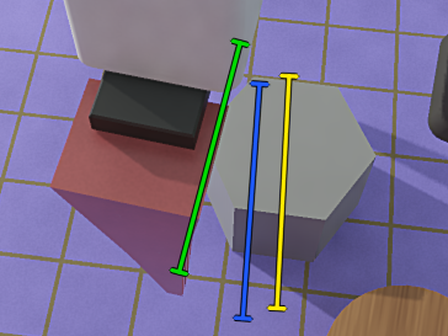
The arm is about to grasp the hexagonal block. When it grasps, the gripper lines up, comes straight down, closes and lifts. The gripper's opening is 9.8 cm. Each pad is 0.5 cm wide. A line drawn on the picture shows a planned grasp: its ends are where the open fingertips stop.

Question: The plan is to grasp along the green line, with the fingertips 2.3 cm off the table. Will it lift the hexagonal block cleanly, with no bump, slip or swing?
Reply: No.
